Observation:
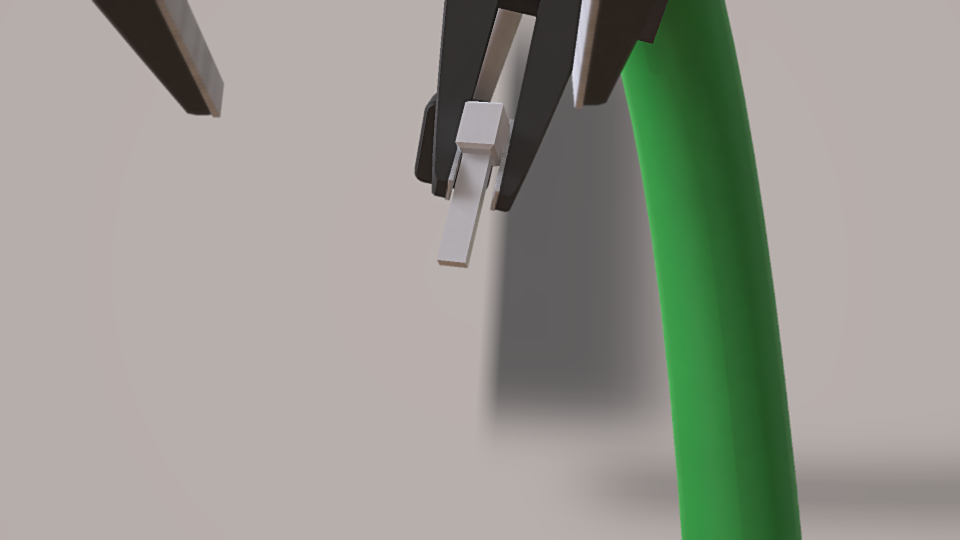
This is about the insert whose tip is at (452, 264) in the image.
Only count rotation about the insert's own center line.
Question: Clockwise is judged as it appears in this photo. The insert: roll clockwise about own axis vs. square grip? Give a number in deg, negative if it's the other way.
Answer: -18
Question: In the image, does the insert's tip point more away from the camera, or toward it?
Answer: toward
